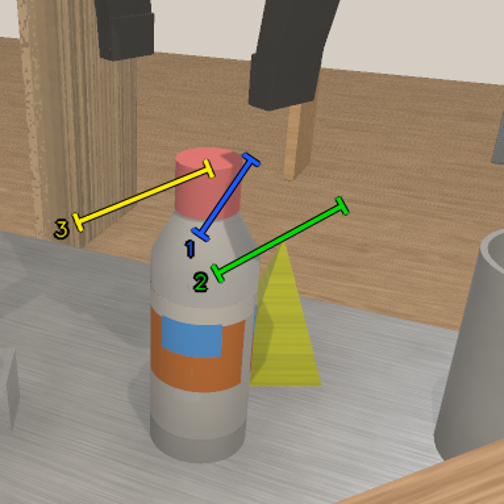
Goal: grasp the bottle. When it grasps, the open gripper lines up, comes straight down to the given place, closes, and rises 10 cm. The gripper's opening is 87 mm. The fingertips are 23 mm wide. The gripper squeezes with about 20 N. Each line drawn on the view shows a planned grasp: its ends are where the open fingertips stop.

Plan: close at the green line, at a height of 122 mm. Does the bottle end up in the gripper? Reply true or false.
false
